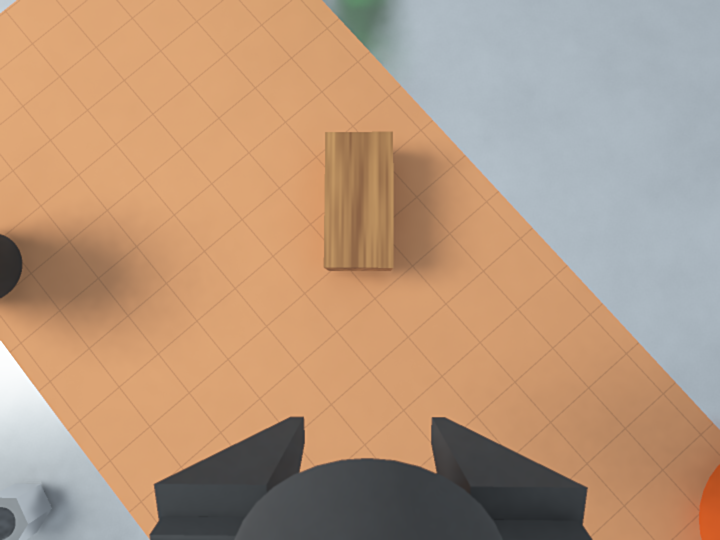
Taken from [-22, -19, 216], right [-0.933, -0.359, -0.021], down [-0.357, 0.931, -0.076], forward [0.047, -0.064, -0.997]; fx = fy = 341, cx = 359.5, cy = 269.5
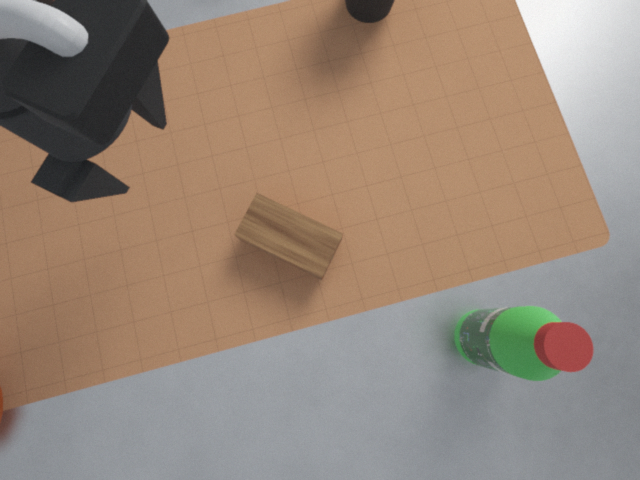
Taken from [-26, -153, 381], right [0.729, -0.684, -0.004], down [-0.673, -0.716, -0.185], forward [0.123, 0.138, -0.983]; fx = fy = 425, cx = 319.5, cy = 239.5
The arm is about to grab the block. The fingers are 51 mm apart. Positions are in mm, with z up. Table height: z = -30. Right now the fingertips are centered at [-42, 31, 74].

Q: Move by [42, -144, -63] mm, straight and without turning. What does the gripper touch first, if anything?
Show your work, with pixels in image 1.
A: Path of the gripper's tip: [367, 429] to [386, 140]
Height above the table: 104 mm to 41 mm
Nothing is in the way.
Answer: Nothing

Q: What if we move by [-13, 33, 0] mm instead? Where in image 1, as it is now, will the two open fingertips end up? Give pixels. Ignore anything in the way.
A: [303, 520] and [432, 522]

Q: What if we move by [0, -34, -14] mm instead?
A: [338, 344] and [451, 344]

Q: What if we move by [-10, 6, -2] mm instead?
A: [321, 450] and [446, 450]

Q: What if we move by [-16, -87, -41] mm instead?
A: [405, 255] and [501, 255]

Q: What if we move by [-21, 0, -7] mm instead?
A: [353, 441] and [475, 441]

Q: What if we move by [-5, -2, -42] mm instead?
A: [329, 398] and [426, 398]

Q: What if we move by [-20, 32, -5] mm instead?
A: [323, 518] and [448, 519]
